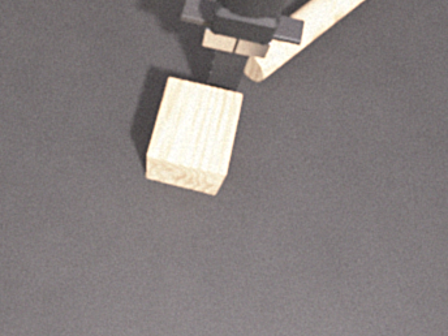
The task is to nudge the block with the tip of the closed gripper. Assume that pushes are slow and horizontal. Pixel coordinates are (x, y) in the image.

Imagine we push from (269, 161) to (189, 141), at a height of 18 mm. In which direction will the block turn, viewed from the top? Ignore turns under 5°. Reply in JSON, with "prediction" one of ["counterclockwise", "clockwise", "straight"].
{"prediction": "straight"}
